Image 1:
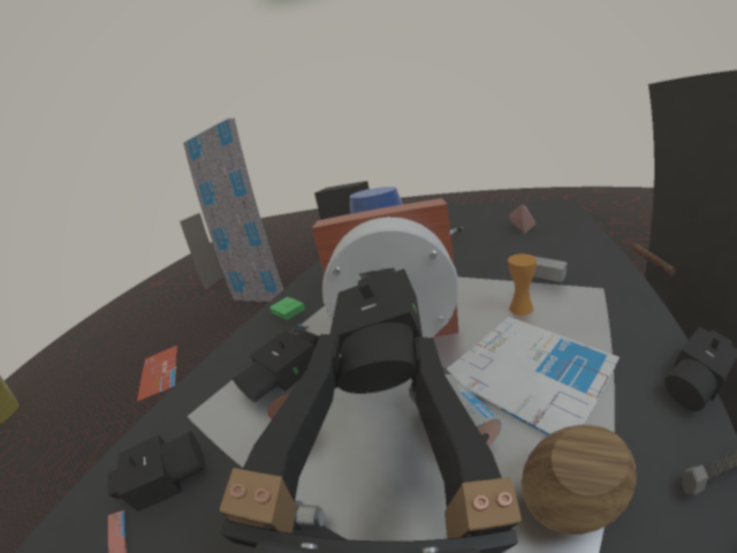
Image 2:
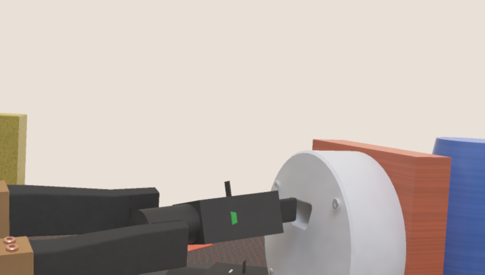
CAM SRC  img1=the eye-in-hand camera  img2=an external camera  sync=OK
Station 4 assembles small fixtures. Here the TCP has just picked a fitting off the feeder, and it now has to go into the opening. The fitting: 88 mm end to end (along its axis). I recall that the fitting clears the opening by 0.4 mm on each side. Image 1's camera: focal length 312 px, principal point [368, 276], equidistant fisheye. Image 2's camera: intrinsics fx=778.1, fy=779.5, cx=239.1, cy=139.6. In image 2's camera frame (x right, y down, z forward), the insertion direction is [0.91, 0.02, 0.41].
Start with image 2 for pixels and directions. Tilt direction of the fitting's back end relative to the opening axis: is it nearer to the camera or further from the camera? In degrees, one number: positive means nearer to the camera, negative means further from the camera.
-1
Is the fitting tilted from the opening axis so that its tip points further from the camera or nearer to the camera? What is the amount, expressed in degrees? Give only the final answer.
nearer, 1°
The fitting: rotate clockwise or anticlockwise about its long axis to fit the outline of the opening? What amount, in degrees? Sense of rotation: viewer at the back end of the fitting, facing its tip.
clockwise, 12°
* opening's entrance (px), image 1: [378, 279]
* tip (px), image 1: [377, 281]
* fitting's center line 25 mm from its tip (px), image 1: [377, 302]
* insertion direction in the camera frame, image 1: [0.05, -0.42, 0.91]
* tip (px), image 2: [288, 210]
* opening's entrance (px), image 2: [299, 213]
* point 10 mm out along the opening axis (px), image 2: [283, 214]
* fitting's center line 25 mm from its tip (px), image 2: [248, 215]
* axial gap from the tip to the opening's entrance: 7.3 mm
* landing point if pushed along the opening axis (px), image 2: [299, 209]
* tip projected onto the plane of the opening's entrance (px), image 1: [377, 277]
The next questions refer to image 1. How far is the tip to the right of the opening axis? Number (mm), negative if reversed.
-0.5
